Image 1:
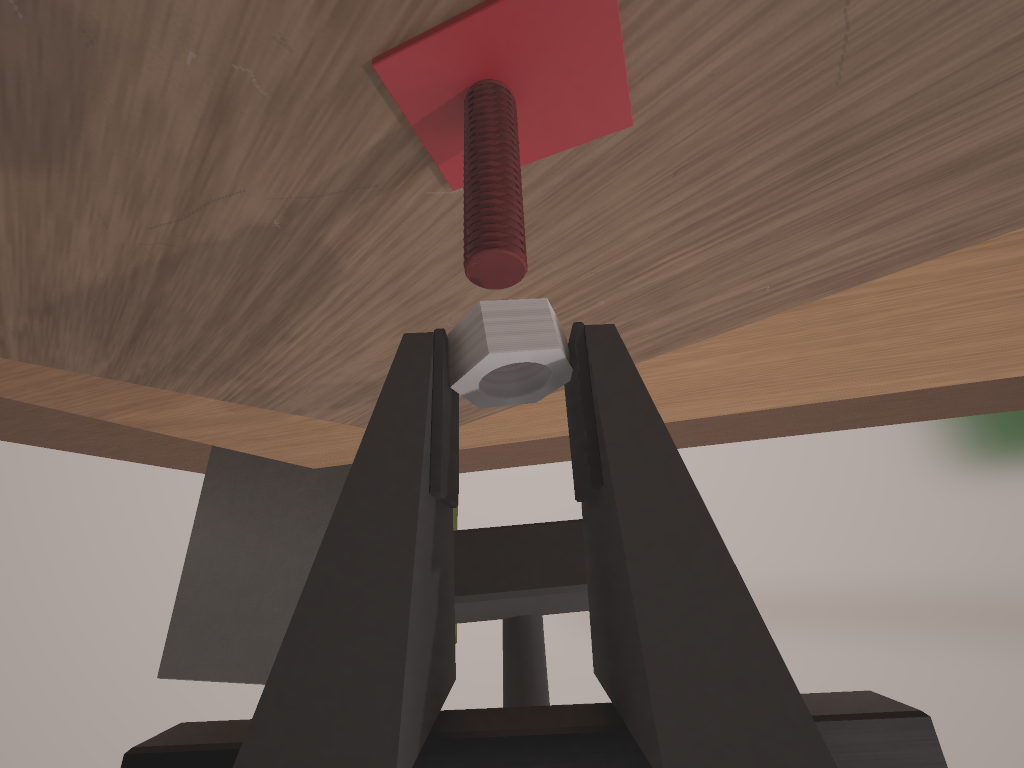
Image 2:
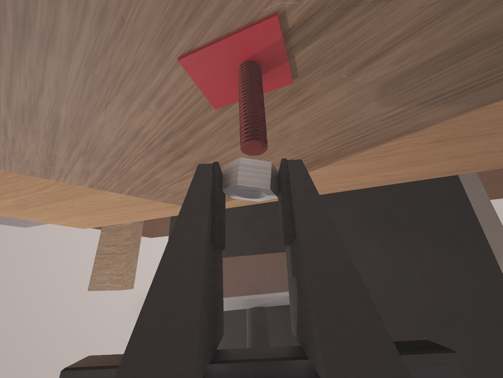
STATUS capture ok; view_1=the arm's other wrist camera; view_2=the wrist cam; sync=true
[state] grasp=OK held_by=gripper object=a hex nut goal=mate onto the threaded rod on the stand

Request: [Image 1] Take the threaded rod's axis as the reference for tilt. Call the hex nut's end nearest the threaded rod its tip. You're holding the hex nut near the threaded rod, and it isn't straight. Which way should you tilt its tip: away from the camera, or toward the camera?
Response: toward

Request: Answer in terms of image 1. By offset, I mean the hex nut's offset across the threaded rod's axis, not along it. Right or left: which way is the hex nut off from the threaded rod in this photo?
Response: It's off to the right.

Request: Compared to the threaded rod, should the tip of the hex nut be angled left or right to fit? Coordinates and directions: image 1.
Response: Right.

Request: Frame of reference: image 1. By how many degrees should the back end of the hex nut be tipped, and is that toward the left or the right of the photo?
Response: 7°, toward the left.

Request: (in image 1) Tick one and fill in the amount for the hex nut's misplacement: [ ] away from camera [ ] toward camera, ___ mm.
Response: Away from camera, 3.1 mm

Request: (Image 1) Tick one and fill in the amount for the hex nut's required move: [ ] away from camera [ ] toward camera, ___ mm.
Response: Toward camera, 3.1 mm

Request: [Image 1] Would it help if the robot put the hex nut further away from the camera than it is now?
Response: No
